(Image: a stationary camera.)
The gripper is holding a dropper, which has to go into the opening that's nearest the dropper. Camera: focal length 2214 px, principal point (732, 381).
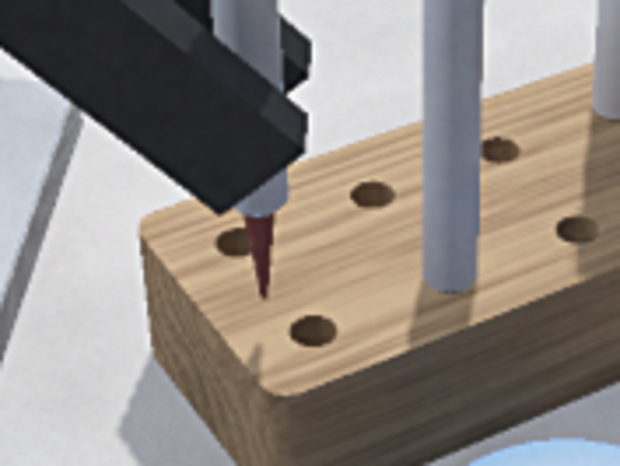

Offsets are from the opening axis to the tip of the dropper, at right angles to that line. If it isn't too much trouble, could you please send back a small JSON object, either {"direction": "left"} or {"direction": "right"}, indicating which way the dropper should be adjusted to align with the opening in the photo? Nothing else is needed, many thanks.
{"direction": "right"}
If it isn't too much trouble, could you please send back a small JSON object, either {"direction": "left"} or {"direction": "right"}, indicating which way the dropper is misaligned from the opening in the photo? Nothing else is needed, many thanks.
{"direction": "left"}
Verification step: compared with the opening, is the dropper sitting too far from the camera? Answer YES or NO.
YES
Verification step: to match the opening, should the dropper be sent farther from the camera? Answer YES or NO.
NO
